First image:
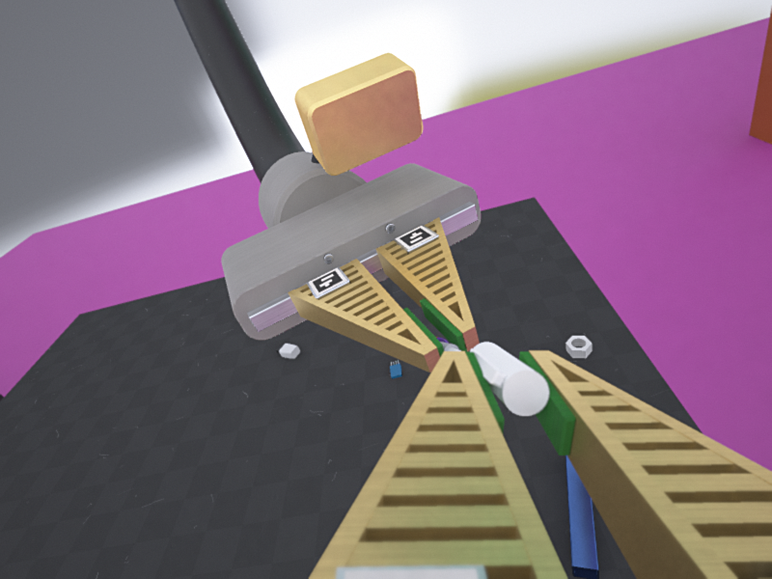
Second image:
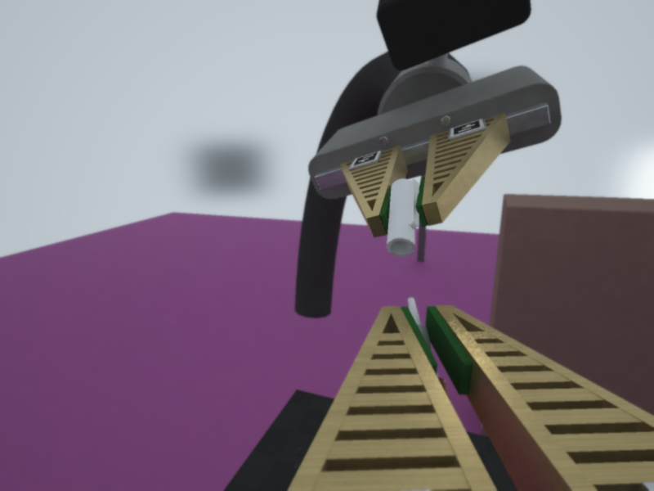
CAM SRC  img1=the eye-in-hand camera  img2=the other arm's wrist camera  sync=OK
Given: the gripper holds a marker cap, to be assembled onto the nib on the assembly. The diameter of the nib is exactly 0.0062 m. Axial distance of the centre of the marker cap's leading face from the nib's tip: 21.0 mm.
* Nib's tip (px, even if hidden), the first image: [461, 354]
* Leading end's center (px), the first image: [486, 358]
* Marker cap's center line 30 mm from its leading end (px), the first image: [520, 388]
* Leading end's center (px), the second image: [400, 247]
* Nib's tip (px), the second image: [410, 299]
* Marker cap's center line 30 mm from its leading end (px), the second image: [402, 193]
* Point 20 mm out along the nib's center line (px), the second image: [401, 250]
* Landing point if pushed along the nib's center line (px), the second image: [411, 299]
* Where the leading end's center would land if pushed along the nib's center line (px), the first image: [461, 353]
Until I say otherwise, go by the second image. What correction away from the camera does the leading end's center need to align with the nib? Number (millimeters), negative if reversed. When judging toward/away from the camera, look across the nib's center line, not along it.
+0.1
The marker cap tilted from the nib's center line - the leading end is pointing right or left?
Left
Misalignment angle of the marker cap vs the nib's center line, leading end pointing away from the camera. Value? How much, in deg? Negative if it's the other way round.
-6
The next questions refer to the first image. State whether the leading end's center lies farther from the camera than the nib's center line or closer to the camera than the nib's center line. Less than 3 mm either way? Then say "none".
none
